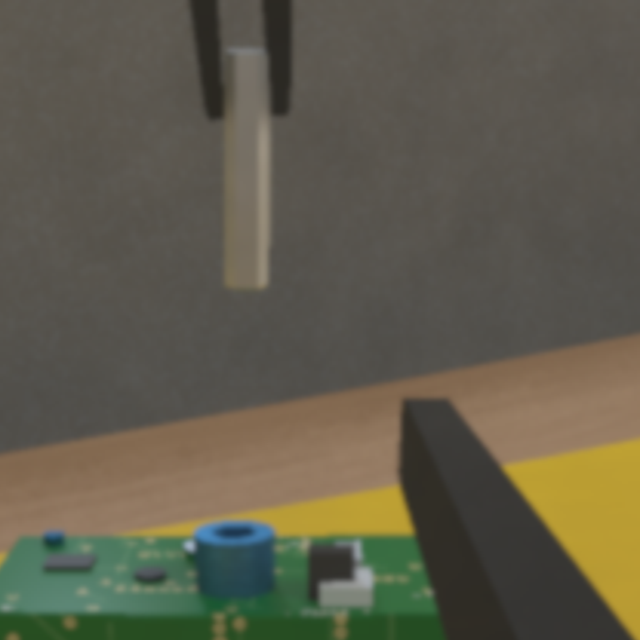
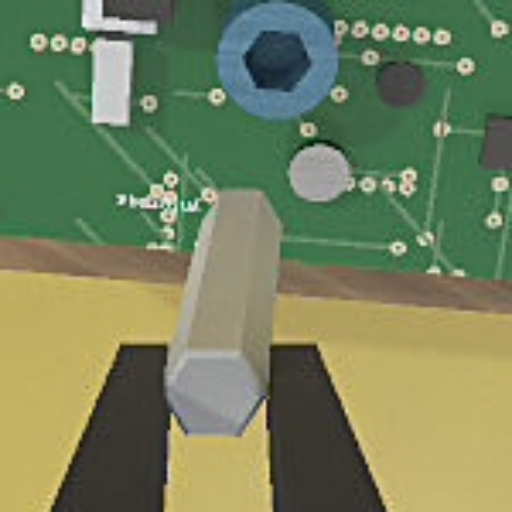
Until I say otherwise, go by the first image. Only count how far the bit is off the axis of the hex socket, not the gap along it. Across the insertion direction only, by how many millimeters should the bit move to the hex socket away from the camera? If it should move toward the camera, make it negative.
-2.3 mm
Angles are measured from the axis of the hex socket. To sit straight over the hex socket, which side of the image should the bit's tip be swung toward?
Right
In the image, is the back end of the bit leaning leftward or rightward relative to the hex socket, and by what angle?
Rightward, 2°
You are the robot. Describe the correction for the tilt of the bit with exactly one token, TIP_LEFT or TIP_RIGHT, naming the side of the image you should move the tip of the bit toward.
TIP_RIGHT
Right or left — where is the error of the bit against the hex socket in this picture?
Right
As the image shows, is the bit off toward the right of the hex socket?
Yes
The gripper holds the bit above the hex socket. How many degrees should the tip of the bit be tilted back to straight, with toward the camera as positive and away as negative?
+6°
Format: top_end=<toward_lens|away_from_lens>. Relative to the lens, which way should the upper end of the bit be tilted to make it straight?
top_end=away_from_lens
